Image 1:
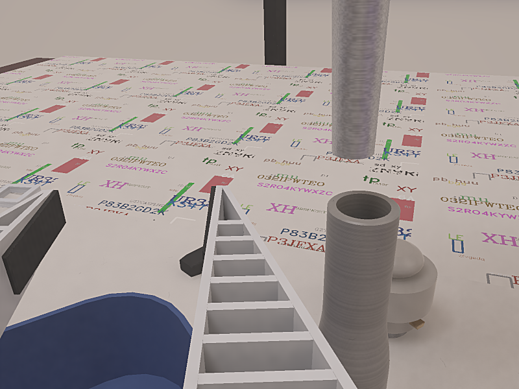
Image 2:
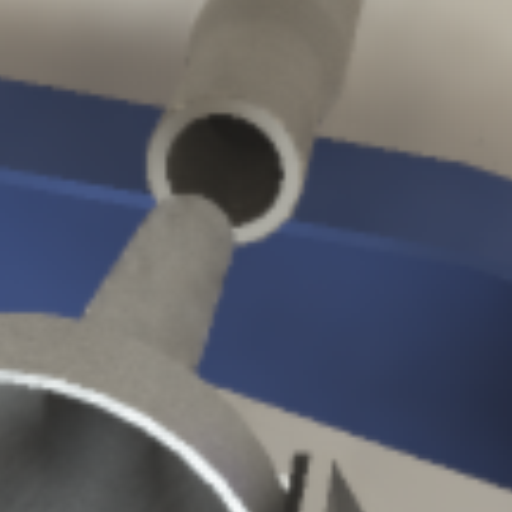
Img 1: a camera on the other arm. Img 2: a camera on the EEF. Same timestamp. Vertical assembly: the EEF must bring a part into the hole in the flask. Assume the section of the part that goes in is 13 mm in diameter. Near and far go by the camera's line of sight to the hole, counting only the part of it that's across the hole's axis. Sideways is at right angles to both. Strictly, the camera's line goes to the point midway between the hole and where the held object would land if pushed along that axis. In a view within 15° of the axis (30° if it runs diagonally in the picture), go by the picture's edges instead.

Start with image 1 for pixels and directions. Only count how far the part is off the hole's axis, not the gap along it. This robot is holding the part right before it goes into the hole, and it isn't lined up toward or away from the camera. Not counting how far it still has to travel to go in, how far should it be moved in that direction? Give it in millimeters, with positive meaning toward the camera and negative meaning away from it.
-0.9 mm

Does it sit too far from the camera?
No.

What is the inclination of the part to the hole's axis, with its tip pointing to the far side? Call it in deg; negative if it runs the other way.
-1

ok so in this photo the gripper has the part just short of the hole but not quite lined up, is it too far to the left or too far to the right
too far to the left

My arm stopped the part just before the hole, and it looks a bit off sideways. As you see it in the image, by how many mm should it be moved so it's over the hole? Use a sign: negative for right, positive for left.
-3.7 mm
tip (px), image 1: [352, 151]
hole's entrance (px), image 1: [363, 205]
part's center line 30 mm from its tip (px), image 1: [359, 23]
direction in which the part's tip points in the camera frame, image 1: [0.04, 0.90, 0.44]
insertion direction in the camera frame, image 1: [0.03, 0.89, 0.45]
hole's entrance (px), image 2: [224, 171]
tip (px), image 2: [188, 237]
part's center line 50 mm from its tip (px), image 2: [98, 430]
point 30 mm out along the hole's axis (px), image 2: [191, 258]
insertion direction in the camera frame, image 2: [-0.02, -0.47, 0.88]
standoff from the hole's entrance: 15.4 mm
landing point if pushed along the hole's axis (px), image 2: [206, 195]
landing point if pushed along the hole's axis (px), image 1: [349, 206]
